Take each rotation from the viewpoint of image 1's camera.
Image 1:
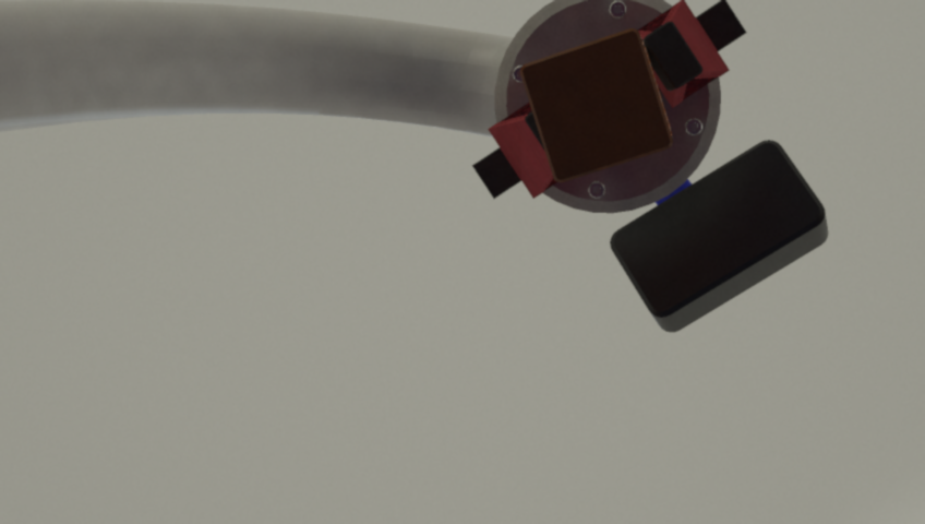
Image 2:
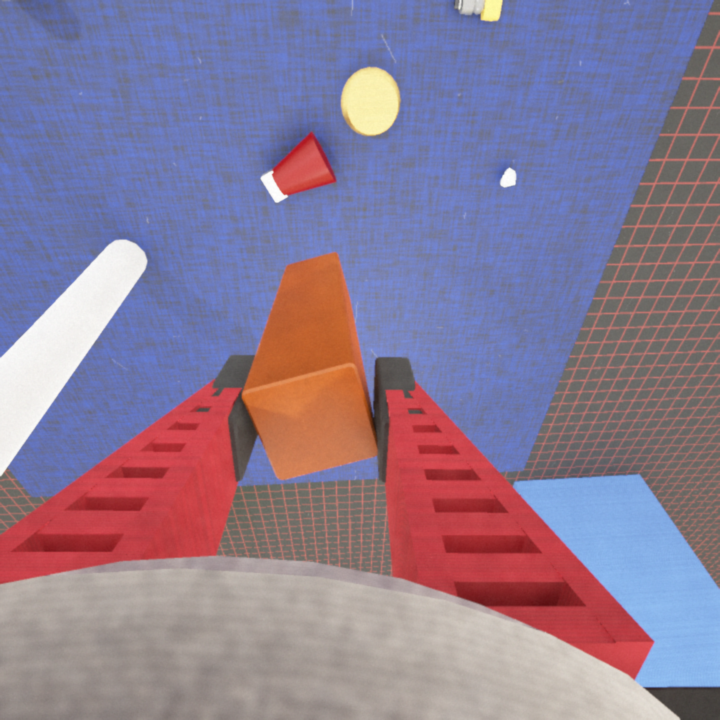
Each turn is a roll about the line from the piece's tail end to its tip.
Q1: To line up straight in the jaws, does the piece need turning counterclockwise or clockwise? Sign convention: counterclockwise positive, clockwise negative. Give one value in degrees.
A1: 15
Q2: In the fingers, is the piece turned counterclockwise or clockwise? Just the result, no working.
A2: Clockwise
